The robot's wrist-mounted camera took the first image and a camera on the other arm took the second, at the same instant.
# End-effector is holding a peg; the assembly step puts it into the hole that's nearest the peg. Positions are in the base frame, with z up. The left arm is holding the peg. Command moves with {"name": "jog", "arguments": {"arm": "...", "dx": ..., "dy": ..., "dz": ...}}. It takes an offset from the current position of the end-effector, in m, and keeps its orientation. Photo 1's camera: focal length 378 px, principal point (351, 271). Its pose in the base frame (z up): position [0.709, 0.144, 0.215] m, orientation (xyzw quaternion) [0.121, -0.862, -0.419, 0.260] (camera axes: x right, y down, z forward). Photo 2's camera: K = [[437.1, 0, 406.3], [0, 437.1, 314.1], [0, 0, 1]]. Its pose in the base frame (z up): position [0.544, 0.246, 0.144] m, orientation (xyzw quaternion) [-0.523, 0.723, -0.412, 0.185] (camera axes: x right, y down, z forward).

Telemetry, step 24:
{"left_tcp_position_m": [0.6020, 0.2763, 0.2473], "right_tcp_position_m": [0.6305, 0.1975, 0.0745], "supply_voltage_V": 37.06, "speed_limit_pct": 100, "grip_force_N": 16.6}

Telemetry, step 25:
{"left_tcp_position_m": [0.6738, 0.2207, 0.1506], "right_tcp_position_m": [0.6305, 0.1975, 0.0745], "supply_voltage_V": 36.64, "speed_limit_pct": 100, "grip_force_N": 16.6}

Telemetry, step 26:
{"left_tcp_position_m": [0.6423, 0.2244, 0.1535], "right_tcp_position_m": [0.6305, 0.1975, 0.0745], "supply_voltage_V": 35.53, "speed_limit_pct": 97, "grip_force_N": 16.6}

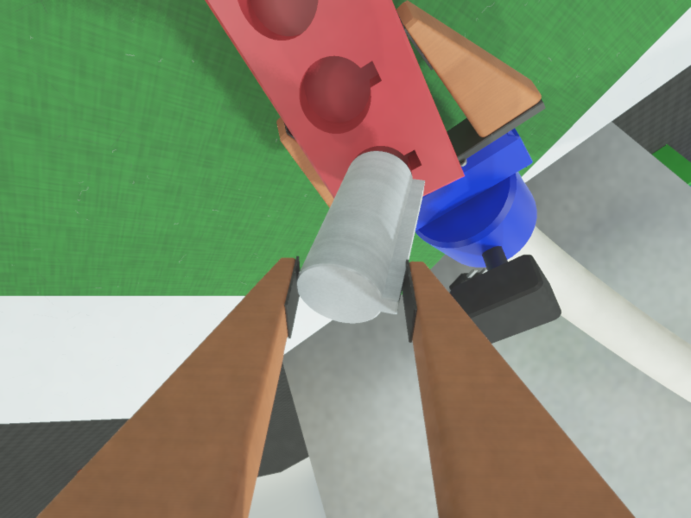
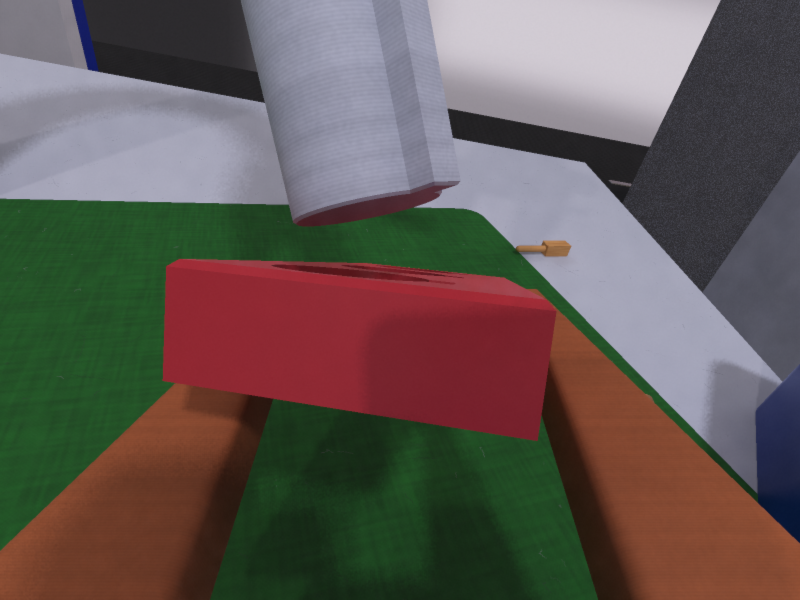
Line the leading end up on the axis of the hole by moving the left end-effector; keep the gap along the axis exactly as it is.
{"name": "jog", "arguments": {"arm": "left", "dx": -0.0015, "dy": 0.0026, "dz": 0.0013}}
